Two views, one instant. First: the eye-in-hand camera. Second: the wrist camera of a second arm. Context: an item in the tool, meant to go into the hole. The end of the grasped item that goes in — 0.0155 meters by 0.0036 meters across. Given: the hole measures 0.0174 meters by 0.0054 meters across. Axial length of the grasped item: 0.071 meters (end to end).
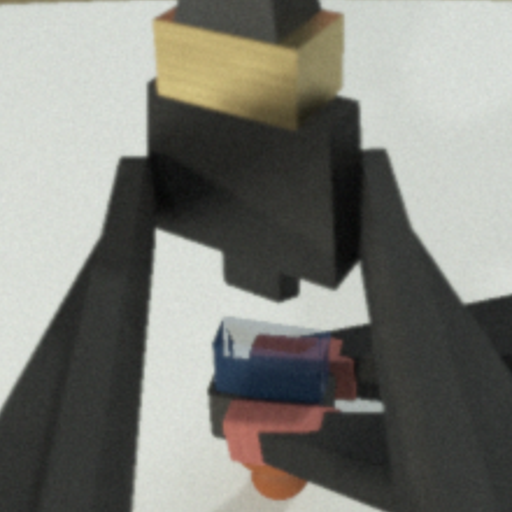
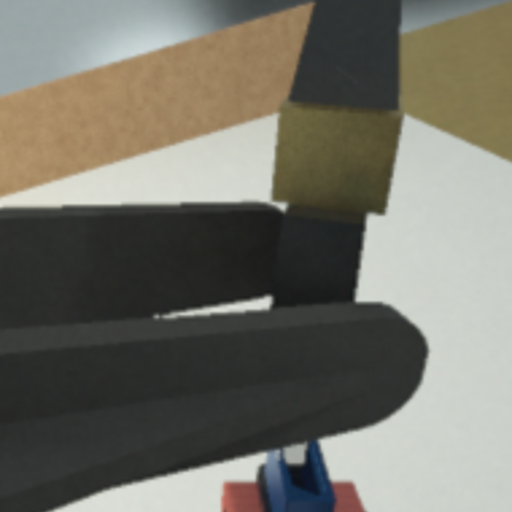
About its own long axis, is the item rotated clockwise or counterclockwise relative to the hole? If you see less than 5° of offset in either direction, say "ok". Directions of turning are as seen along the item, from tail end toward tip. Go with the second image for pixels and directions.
clockwise
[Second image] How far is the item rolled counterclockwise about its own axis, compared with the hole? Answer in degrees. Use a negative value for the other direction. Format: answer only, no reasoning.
-17
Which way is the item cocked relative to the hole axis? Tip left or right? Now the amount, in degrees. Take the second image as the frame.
0°
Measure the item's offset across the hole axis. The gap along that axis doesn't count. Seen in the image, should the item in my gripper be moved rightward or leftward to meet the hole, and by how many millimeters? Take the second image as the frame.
Rightward, 1.1 mm
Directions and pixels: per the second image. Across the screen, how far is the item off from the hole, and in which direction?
1.1 mm to the left
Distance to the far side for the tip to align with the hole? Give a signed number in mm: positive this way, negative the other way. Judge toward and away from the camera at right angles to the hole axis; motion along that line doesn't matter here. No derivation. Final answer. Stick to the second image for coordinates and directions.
-2.2
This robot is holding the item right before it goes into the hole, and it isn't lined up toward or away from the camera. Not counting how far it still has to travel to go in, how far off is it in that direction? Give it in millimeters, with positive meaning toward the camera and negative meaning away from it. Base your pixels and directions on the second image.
-2.2 mm
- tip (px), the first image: (256, 288)
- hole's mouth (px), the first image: (271, 338)
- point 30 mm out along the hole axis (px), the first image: (269, 202)
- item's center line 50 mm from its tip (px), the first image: (248, 20)
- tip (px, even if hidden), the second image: (303, 396)
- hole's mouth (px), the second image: (300, 458)
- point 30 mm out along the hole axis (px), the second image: (322, 311)
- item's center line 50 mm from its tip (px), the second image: (345, 99)
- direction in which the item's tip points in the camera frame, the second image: [-0.03, 0.88, 0.48]
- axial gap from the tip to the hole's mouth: 11.8 mm
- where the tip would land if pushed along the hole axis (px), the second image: (295, 449)
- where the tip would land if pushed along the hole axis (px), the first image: (257, 338)
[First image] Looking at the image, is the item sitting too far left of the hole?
Yes
